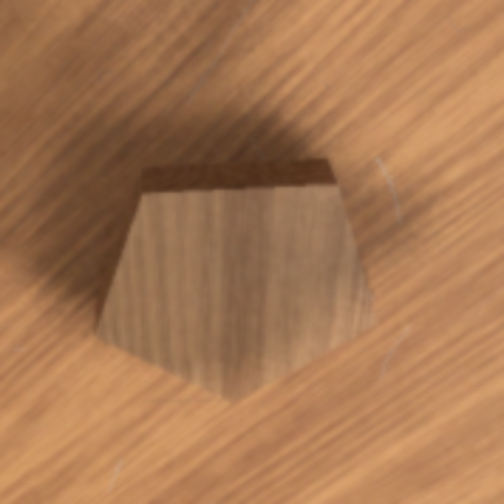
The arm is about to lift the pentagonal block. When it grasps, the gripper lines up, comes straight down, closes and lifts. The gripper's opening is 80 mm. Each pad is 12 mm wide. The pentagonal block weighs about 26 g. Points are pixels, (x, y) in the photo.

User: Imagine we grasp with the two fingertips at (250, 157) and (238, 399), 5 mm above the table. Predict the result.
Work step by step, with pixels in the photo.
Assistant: Way in: clear.
The fingers overlap it by 7 mm from their tips.
Width at the pads: 69 mm
Once gripped, the pads press on it about 5° from head-on.
Weight: about 26 g
Center of mass: (234, 279), 4 mm horizontally from the middle of where it's gripped
The pads can hold that.
Answer: It's held firmly, and lifts cleanly.
